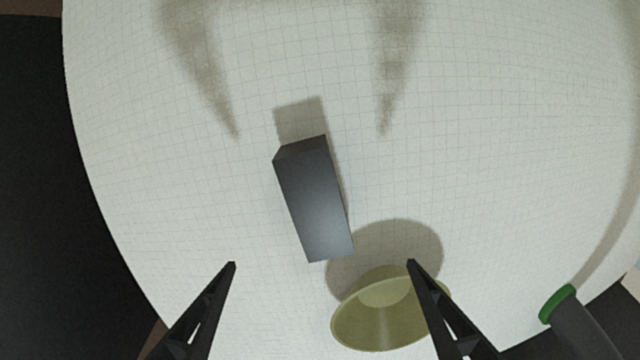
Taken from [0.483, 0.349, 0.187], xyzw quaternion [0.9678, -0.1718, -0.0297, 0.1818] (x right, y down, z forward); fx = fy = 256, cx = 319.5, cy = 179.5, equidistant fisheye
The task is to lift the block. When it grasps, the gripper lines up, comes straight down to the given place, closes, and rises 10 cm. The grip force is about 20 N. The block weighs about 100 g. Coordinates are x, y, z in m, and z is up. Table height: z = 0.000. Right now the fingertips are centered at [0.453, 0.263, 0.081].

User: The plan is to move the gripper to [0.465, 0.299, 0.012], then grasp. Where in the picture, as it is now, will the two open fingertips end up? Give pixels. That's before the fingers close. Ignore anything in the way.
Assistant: [253, 161] and [383, 159]

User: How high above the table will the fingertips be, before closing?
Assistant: 0.012 m

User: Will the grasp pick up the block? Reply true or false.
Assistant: true

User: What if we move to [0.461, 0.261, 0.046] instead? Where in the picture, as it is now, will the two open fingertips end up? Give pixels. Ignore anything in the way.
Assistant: [261, 230] and [403, 227]

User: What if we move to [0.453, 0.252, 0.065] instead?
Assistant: [250, 260] and [402, 257]
